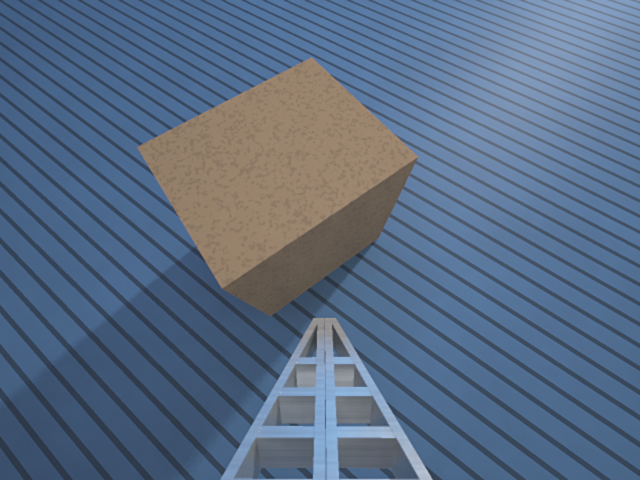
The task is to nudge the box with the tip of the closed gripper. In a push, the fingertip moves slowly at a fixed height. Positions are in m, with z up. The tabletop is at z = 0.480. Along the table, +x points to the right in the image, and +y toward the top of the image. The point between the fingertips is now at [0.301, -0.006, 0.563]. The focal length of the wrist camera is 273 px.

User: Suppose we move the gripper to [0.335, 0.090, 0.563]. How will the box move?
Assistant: It slides, and turns counterclockwise by about 20° (seen from above).

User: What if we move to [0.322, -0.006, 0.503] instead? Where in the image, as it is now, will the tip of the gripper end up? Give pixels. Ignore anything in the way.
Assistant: [360, 334]

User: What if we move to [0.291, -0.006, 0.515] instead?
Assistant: [307, 333]
